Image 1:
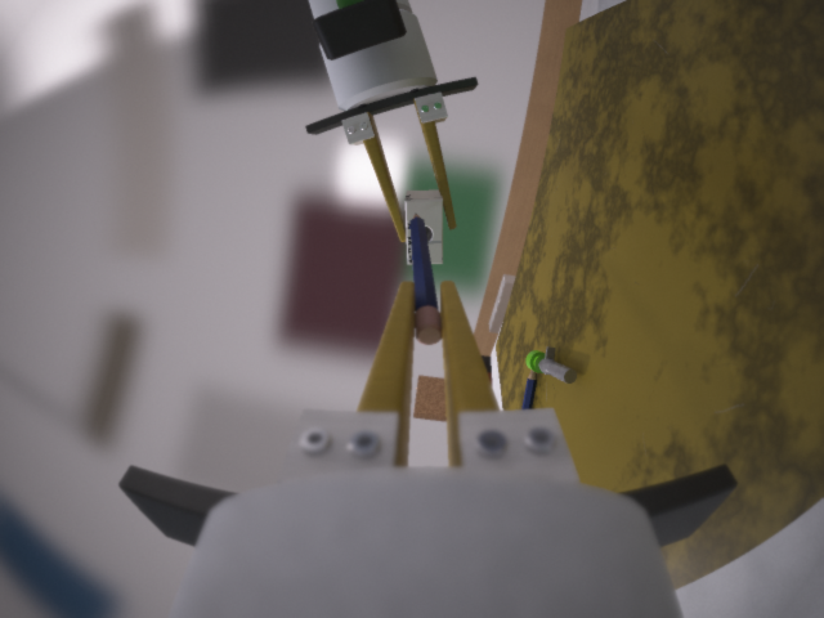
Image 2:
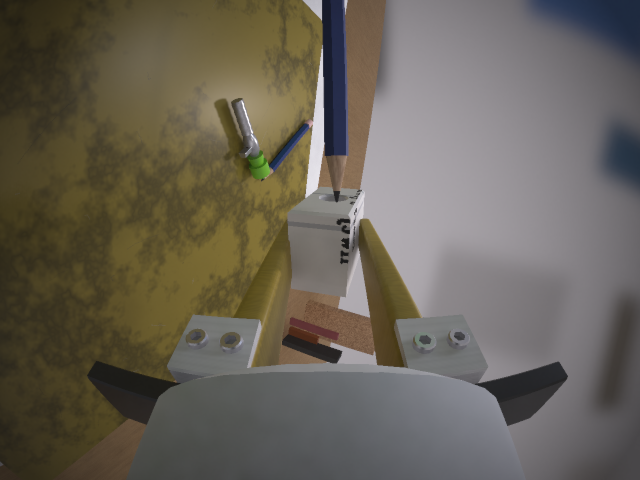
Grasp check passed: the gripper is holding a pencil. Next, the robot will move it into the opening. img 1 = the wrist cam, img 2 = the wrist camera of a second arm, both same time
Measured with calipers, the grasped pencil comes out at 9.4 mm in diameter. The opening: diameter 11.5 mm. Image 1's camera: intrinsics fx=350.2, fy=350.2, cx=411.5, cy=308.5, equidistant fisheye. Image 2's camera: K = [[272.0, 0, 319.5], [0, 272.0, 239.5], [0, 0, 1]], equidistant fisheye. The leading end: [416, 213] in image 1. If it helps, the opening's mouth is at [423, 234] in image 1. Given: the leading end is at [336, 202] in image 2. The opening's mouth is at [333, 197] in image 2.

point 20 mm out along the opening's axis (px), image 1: [423, 245]
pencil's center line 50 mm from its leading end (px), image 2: [335, 72]
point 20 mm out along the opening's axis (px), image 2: [334, 152]
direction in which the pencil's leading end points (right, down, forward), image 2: [0.01, 0.95, 0.30]
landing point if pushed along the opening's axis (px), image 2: [336, 207]
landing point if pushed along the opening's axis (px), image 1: [416, 213]
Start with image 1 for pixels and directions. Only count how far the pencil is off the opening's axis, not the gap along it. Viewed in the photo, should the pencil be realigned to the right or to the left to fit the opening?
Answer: Right
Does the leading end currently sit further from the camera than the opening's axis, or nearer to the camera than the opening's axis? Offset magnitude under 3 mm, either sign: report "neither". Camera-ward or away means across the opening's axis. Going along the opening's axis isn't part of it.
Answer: nearer
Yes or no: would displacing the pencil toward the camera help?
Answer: No
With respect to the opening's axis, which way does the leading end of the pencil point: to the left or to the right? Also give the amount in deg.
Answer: left, 2.7°
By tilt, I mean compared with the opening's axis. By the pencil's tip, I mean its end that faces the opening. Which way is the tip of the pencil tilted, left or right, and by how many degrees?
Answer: Left, 2.7 degrees
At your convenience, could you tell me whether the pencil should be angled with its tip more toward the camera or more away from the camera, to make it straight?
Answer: Away
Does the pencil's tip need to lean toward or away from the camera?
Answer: It needs to lean away from the camera.
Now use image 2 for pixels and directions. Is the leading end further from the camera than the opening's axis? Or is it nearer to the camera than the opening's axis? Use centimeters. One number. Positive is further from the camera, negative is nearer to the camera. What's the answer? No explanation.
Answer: -1.54
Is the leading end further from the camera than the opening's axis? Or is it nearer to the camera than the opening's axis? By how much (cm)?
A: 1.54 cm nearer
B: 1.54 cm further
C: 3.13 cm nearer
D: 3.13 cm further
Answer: A
